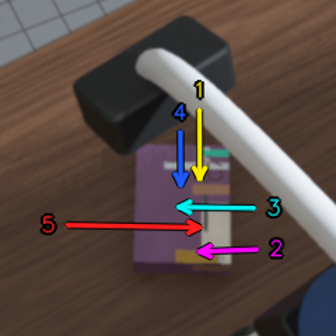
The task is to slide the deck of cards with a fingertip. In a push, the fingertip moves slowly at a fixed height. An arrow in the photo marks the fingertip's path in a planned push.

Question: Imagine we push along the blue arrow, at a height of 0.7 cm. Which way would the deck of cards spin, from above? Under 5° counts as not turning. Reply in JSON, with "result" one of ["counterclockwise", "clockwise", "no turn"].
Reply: {"result": "no turn"}
